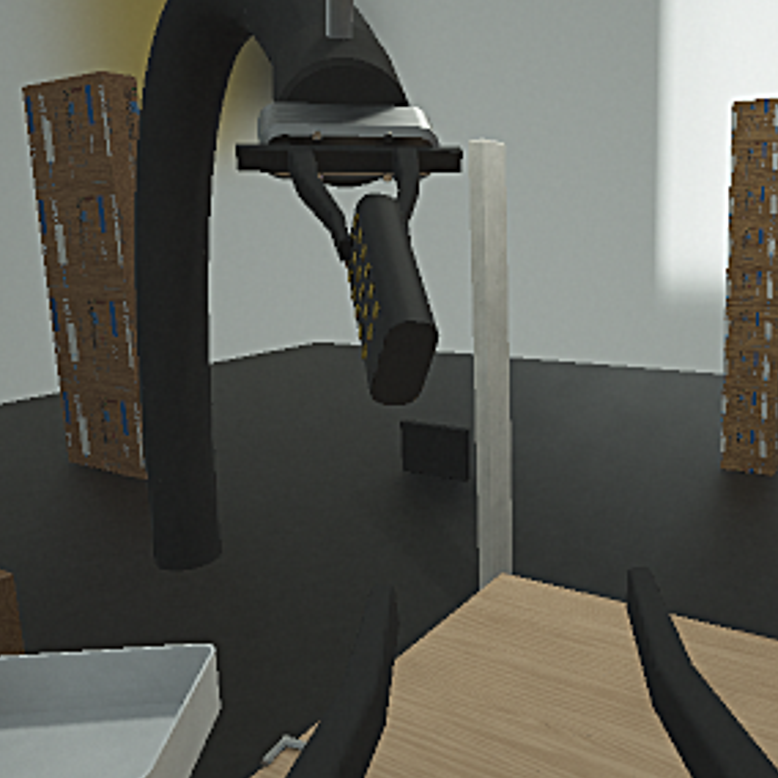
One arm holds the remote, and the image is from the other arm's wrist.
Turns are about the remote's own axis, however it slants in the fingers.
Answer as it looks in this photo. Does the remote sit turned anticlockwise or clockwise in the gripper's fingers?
clockwise
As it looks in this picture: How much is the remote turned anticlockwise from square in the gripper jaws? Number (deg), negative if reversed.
-11
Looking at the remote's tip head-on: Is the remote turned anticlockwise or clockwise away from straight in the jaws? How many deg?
11° clockwise
